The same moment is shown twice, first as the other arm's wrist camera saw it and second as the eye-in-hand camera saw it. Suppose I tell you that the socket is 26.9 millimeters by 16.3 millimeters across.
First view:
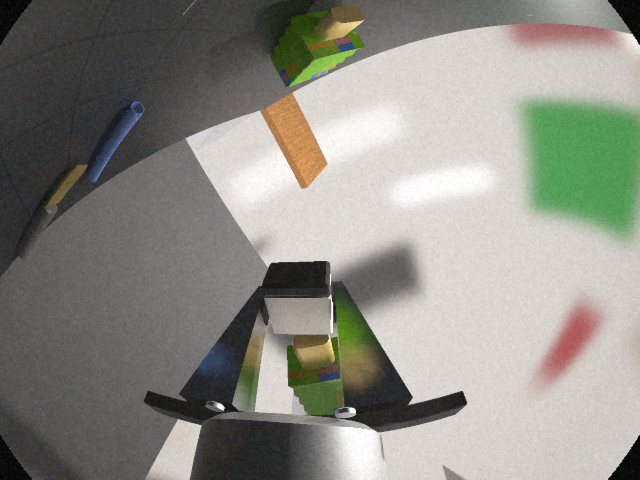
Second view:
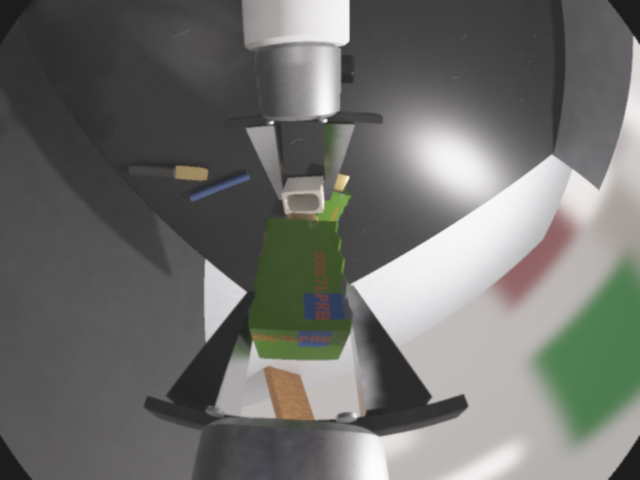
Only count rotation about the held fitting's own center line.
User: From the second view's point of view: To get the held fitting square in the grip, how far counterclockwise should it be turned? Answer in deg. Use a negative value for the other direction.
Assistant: +9.5
